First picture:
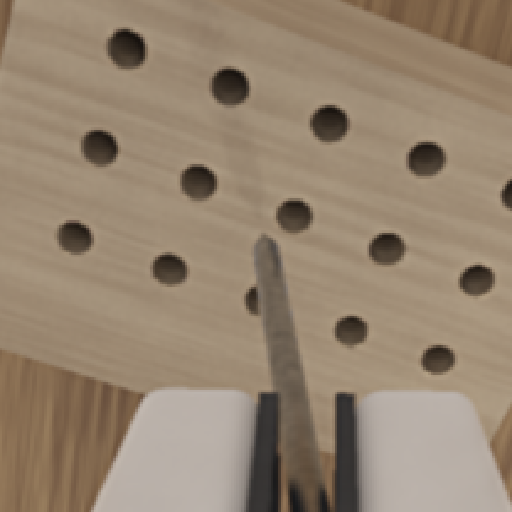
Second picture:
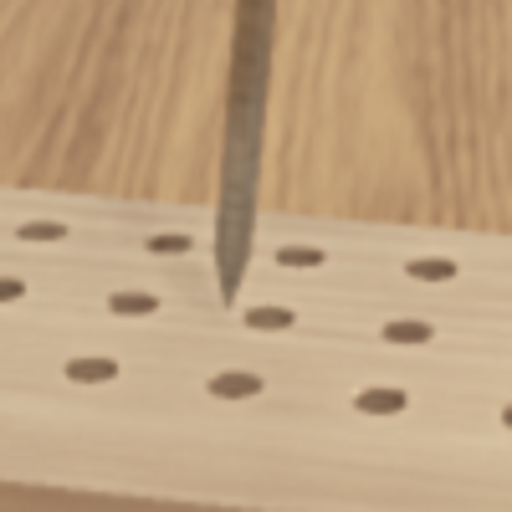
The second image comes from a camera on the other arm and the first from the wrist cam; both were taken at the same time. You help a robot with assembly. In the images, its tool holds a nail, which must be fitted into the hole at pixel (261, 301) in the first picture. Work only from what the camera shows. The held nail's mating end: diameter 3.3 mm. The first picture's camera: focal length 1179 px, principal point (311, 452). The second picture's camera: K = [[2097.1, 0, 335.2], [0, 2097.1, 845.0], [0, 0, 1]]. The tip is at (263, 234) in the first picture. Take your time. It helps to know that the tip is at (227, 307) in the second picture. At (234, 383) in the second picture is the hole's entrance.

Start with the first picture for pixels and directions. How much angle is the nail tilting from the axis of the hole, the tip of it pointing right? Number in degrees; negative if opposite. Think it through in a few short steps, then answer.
Tip at (263, 234)
50 mm back along its center line: (302, 464)
If it were straight, that would be at (233, 467)
The difference has a component of 67.6 px right
At about 11.8 px/mm, that's 67.6 / 11.8 = 5.7 mm
Its tail end leans asin(5.7 / 50) = 7° that way, so its tip points left
So: -7
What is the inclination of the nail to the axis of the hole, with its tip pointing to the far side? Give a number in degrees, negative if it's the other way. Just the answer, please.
+1
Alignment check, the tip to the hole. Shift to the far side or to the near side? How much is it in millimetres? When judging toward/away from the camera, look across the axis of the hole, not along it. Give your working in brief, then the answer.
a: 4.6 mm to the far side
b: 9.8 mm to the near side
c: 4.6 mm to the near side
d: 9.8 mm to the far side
The first picture: tip at (263, 234), hole at (261, 301)
The second picture: tip at (227, 307), hole at (234, 383)
Let g be the gap along the axis, d the offset away from the first picture's camera, and s the offset to the right in the first picture
s ≈ -0.8 mm
In the first picture it looks -8.0 mm out along the axis: 0.44 g + 0.9 d + 0.01 s = -8.0
In the second picture it looks 6.3 mm out along the axis: 0.88 g - 0.48 d - 0.02 s = 6.3
Solving: g = 1.8 mm, d = -9.8 mm
So: d
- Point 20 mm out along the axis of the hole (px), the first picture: (252, 380)
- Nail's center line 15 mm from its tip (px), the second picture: (243, 133)
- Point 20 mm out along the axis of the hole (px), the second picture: (226, 144)
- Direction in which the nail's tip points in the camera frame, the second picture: [-0.12, 0.76, 0.64]
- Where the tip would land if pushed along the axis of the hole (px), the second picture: (228, 327)
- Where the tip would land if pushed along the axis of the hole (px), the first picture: (264, 228)
